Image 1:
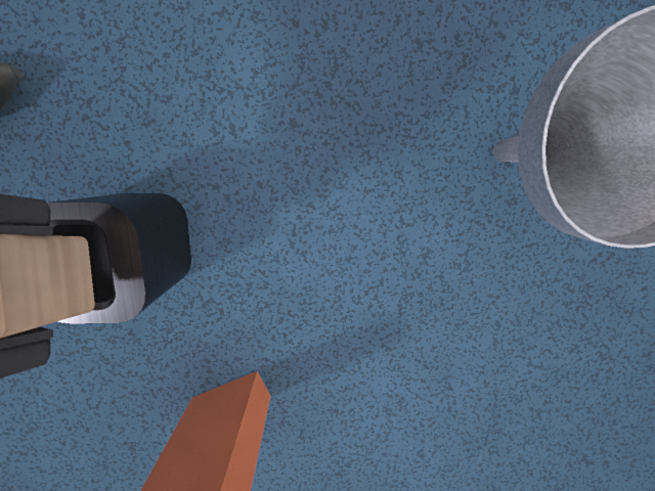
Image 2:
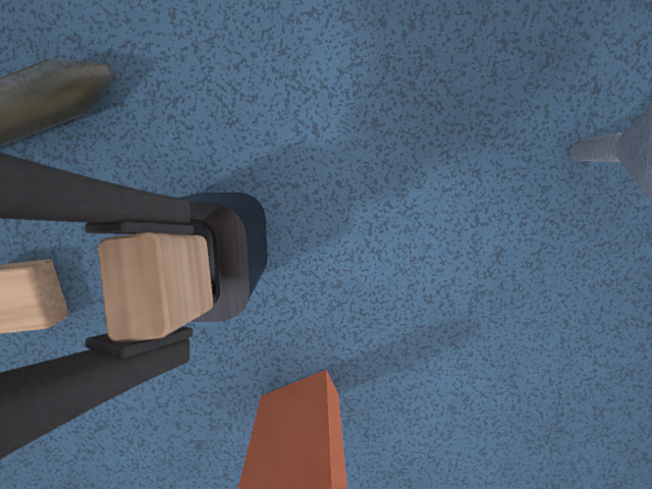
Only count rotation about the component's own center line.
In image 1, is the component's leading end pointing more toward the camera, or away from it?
away
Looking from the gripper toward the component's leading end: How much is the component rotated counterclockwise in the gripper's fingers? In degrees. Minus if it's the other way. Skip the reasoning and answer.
6
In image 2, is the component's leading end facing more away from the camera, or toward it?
away
